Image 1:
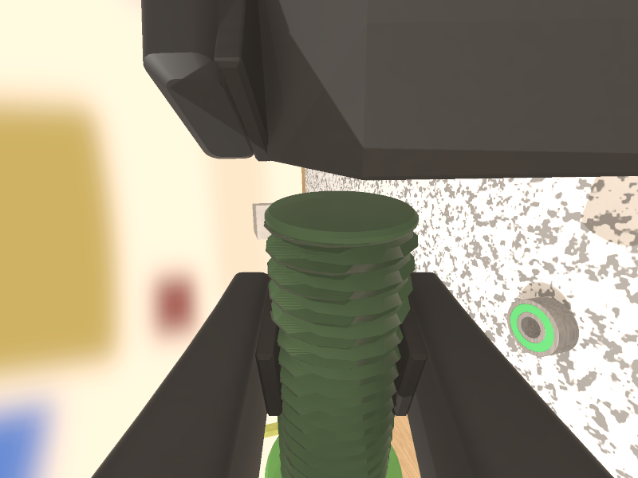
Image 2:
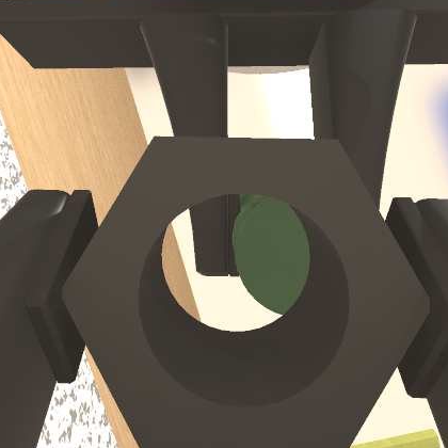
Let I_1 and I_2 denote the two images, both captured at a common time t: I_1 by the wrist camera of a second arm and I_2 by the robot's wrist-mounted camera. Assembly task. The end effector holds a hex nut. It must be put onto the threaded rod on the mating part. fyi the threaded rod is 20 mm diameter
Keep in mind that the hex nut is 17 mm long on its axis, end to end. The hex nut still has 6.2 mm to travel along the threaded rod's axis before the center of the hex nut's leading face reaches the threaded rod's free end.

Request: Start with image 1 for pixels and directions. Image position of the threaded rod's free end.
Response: x=340, y=206

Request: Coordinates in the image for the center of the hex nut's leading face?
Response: x=426, y=157

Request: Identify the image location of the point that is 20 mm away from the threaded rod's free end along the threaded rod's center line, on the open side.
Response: x=345, y=17

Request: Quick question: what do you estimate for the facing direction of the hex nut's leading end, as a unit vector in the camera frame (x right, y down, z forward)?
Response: [0.02, 0.94, 0.34]

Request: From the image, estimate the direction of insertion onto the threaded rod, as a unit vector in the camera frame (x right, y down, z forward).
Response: [0.00, 0.93, 0.38]

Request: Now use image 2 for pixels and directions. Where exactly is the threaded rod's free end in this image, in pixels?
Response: x=297, y=254

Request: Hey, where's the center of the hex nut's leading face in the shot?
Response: x=235, y=256

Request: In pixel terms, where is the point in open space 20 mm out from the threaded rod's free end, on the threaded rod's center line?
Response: x=330, y=294

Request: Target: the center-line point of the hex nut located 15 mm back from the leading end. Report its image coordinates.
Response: x=241, y=292

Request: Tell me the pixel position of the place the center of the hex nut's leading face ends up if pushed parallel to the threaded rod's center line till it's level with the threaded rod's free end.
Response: x=234, y=247

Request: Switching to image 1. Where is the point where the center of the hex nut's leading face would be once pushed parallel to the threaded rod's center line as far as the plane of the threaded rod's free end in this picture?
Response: x=419, y=208

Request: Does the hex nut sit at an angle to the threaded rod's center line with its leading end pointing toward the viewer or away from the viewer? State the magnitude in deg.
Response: Toward, 2°

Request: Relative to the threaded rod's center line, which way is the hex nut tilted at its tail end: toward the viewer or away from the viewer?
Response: Away

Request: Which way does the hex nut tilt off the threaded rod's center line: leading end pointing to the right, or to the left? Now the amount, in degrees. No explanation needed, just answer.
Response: Right, 2°

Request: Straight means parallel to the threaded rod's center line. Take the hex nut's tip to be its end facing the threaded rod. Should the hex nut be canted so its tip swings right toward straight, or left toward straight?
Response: Left

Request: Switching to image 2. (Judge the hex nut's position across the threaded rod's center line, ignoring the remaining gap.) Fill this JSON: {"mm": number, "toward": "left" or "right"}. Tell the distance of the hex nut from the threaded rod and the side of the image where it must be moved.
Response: {"mm": 9.7, "toward": "right"}

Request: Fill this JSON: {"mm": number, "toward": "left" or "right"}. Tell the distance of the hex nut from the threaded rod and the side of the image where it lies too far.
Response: {"mm": 9.7, "toward": "left"}

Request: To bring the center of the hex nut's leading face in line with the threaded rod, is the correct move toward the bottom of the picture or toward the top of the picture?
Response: Down

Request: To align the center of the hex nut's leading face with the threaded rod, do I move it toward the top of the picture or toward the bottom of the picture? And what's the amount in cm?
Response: Down, 0.10 cm
